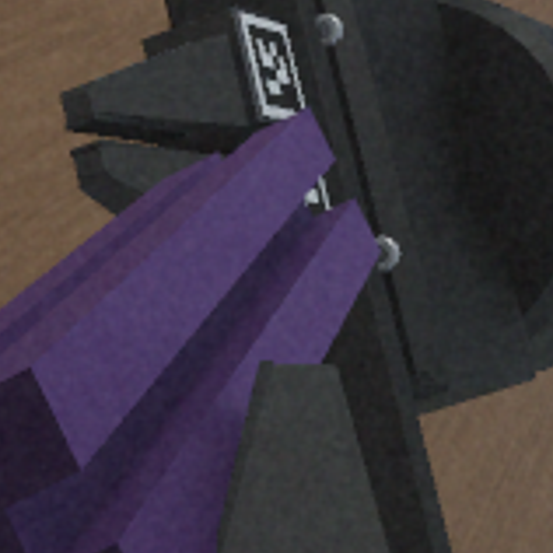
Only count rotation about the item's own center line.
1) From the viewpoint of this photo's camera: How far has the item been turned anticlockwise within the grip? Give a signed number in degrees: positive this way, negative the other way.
25.2
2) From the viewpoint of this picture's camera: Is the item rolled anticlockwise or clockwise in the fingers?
Anticlockwise
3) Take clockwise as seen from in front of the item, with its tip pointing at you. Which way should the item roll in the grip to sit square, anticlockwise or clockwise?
Anticlockwise
